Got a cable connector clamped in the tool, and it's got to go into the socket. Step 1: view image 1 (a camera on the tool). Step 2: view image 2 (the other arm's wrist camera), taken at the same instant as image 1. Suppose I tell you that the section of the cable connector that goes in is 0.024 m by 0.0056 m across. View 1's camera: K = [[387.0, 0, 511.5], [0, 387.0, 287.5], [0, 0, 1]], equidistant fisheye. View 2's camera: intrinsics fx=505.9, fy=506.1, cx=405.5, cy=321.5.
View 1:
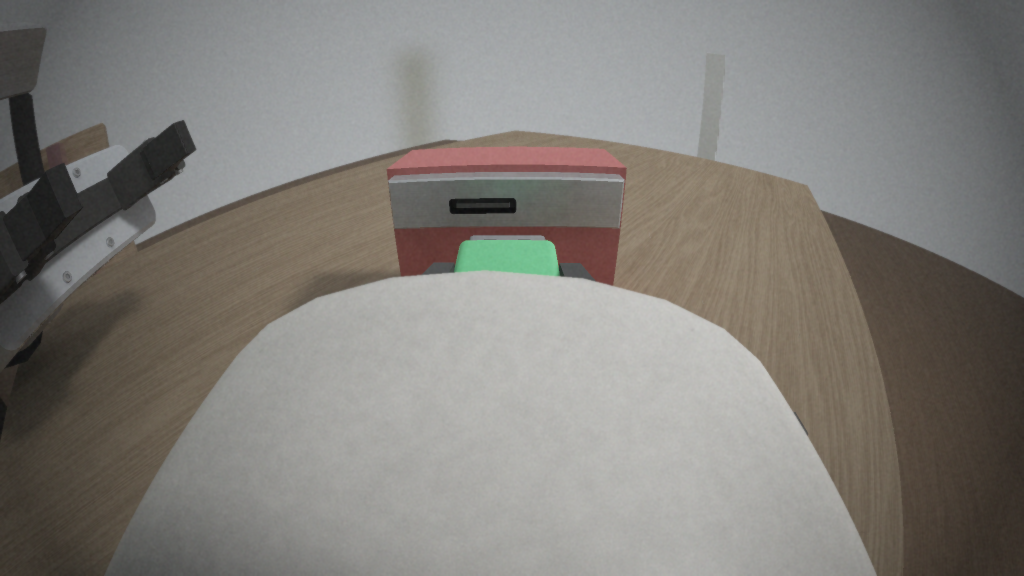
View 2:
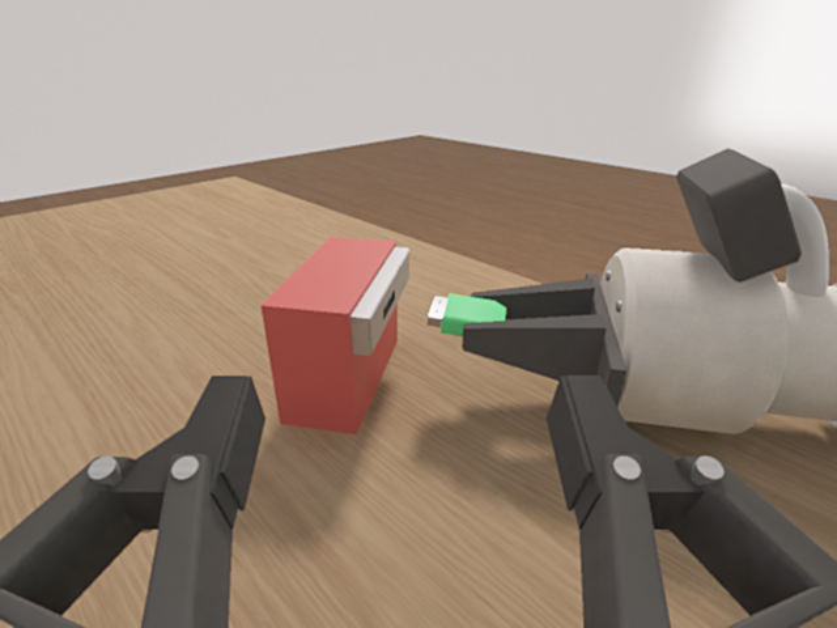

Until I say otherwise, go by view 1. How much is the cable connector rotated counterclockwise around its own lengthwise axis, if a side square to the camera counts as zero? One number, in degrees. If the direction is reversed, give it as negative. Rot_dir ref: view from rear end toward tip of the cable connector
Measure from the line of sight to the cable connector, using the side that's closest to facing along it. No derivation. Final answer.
1.4
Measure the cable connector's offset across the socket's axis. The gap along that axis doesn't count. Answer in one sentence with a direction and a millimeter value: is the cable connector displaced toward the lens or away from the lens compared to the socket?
It is displaced 4.5 mm away from the lens.
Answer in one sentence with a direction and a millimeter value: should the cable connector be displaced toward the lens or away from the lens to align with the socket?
It should be displaced 4.5 mm toward the lens.
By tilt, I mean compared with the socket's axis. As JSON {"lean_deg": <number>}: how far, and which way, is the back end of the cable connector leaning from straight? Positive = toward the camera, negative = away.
{"lean_deg": -5.3}
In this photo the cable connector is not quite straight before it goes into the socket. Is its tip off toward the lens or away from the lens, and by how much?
Toward the lens, 5.3°
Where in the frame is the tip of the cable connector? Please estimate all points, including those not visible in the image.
[507, 243]
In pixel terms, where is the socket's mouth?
[482, 206]
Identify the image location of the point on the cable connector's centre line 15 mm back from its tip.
[506, 268]
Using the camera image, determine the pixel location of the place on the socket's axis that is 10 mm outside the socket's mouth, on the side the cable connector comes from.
[480, 215]
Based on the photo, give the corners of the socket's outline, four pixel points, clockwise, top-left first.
[448, 198], [516, 197], [516, 213], [449, 214]
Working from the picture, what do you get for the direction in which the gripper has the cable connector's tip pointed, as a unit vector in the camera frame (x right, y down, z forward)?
[0.00, -0.59, 0.81]
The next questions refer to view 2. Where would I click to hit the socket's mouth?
[389, 304]
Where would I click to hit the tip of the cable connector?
[431, 310]
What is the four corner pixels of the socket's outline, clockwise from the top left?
[394, 288], [394, 299], [383, 321], [383, 310]
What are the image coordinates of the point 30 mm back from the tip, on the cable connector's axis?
[489, 320]
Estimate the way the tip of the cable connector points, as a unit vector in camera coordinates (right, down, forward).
[-0.98, -0.17, 0.13]
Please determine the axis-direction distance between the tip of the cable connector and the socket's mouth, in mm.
19.7 mm
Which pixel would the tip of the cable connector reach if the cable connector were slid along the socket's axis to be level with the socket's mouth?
[393, 306]
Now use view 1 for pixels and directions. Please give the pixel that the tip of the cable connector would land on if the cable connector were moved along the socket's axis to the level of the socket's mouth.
[508, 221]
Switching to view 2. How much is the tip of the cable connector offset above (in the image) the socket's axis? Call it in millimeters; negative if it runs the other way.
-1.0
